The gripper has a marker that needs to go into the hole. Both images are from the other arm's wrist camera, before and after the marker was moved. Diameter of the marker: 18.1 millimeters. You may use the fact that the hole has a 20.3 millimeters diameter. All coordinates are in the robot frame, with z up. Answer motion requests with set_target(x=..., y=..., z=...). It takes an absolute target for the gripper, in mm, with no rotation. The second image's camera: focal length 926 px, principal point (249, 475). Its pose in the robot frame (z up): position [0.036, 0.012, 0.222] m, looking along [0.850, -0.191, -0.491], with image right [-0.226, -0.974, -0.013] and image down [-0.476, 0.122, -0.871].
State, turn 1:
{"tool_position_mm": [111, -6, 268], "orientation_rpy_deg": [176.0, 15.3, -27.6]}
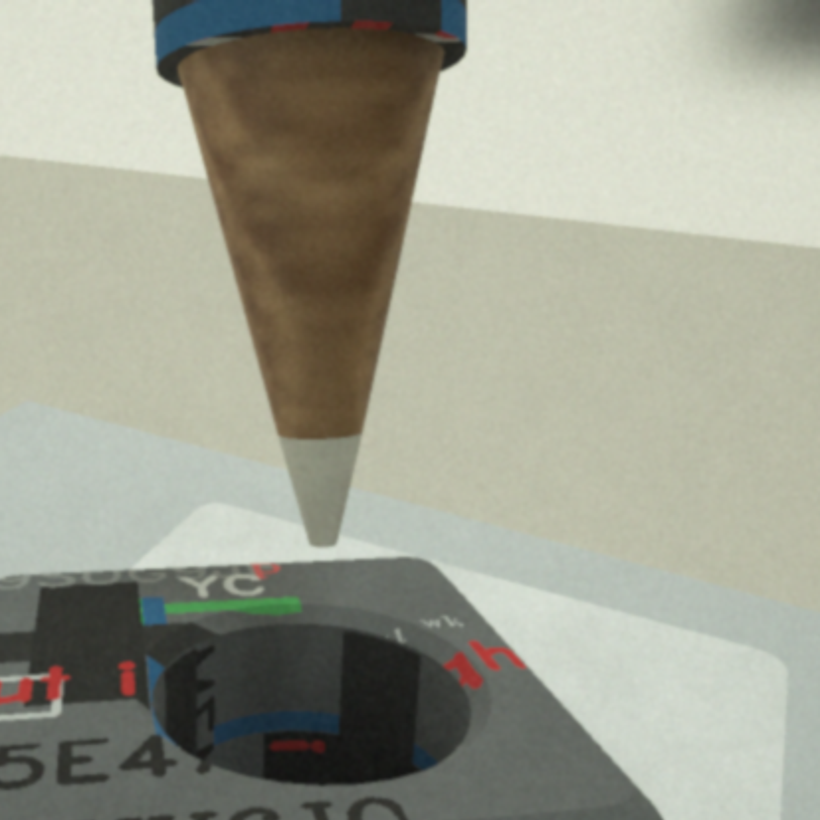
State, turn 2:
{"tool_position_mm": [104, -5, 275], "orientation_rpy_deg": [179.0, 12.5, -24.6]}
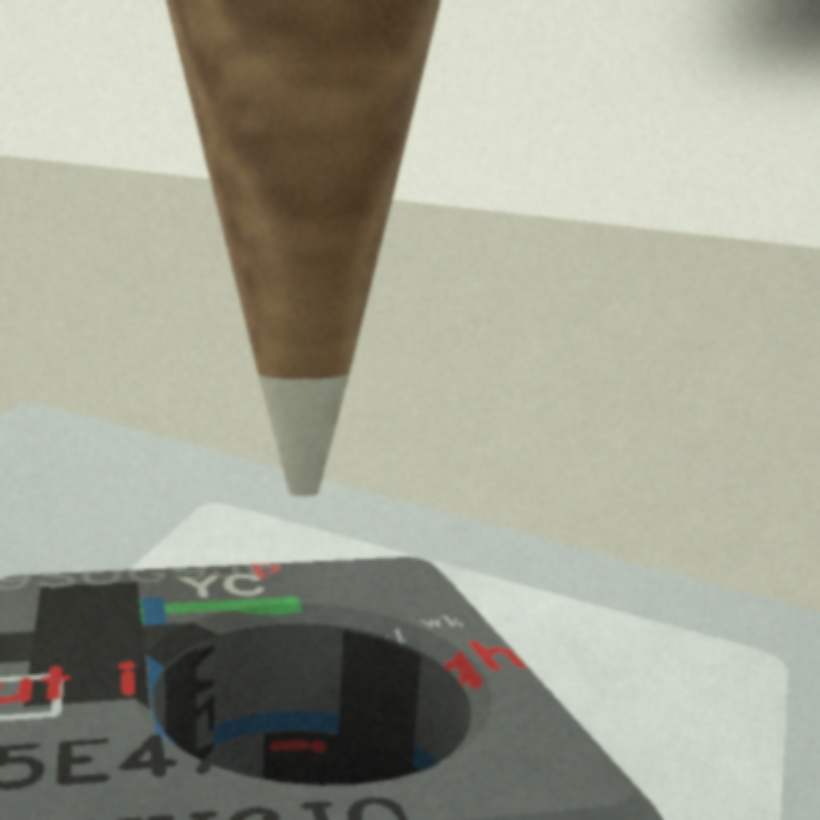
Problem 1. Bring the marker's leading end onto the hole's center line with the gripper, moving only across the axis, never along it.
set_target(x=104, y=-6, z=275)
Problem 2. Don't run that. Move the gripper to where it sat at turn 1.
set_target(x=111, y=-6, z=268)
